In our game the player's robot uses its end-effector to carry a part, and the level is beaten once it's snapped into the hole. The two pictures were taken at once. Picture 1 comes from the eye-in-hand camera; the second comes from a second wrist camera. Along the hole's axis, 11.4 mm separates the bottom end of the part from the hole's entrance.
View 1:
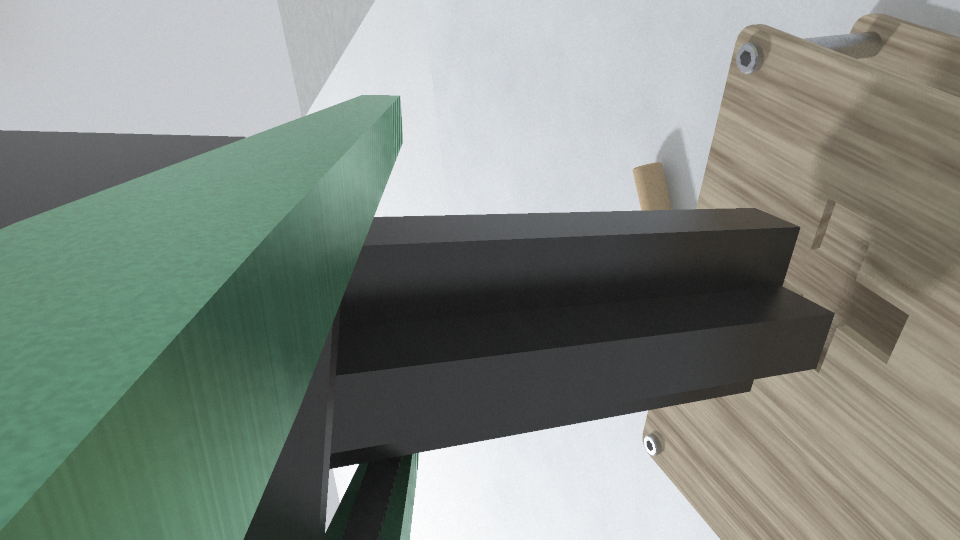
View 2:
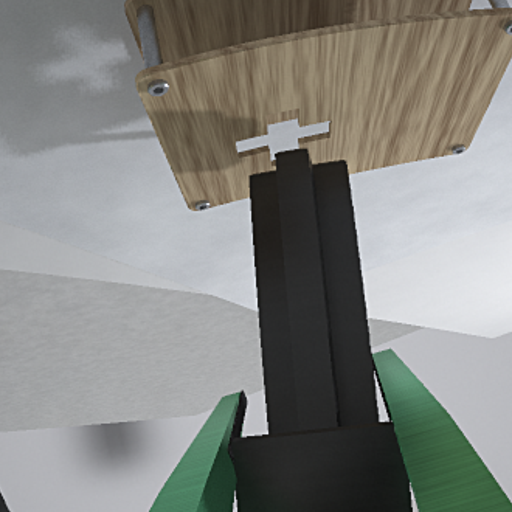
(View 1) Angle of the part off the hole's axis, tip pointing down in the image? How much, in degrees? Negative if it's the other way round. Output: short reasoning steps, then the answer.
Tip at [757, 300]
50 mm back along its center line: [512, 326]
If it were straight, that would be at [504, 369]
The difference has a component of 38.7 px up in the image
At about 6.78 px/mm, that's 38.7 / 6.78 = 5.7 mm
Its rear end leans asin(5.7 / 50) = 7° that way, so its tip points down in the image
=> 7

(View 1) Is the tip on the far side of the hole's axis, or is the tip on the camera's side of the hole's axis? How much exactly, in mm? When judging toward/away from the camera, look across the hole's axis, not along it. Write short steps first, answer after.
View 1: tip at [757, 300], hole at [823, 288]
View 2: tip at [299, 172], hole at [284, 139]
Let g be the gap along the axis, d the offset away from view 1's camera, and s the offset downward in view 1
s ≈ -1.1 mm
In view 1 it looks 10.7 mm out along the axis: 0.7 g + 0.72 d = 10.7
In view 2 it looks 1.5 mm across the axis (right is positive): 0.62 d + 0.78 s = 1.5
Solving: g = 11.4 mm, d = 3.8 mm
=> 3.8 mm to the far side

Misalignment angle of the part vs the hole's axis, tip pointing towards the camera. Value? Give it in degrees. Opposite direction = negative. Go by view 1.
-7

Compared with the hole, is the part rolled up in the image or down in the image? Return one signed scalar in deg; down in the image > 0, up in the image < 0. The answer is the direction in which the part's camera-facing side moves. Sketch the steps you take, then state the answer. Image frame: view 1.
Across its tip, its midline runs from [736, 371] to [780, 223]
Matched to the hole, that would run from [728, 364] to [789, 228]
So it's rolled about 9° up in the image
=> -9

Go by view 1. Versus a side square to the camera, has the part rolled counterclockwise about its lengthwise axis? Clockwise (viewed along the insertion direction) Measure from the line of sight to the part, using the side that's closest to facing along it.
No
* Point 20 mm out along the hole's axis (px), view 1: [735, 313]
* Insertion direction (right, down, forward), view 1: [0.91, -0.19, 0.38]
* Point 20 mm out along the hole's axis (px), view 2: [300, 190]
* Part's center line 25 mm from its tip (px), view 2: [306, 242]
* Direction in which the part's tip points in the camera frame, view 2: [-0.10, -0.98, 0.17]
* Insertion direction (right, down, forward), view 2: [-0.26, -0.95, 0.16]
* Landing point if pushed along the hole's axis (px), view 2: [290, 143]
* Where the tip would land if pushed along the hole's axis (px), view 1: [805, 287]
